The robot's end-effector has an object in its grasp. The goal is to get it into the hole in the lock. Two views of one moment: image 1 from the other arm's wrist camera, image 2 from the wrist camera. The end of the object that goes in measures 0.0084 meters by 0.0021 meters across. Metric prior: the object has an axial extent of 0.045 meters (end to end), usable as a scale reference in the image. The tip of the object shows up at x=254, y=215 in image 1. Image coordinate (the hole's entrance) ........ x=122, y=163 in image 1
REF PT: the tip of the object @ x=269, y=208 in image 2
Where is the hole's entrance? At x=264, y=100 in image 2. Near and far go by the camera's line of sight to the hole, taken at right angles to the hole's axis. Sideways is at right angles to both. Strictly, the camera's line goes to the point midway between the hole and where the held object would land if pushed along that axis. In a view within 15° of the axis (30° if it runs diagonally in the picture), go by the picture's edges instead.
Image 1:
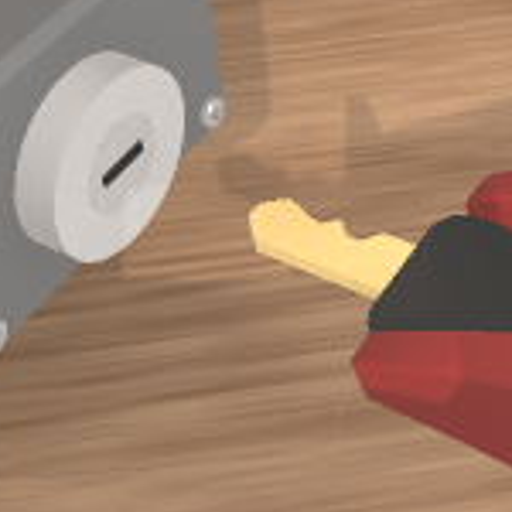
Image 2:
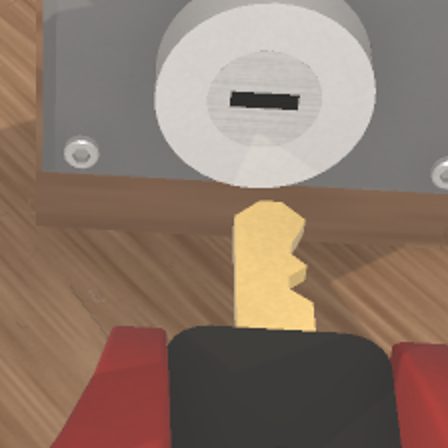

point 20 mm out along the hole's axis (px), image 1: x=245, y=212
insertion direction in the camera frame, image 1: [-0.87, -0.24, 0.43]
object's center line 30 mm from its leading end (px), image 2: x=277, y=394
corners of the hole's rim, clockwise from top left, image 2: x=231, y=91, x=300, y=94, x=297, y=110, x=229, y=106
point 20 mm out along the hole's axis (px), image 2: x=268, y=201
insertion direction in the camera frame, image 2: [0.05, -0.74, 0.68]
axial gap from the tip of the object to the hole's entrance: 21.4 mm
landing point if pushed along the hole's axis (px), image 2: x=264, y=100
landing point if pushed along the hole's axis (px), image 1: x=123, y=163
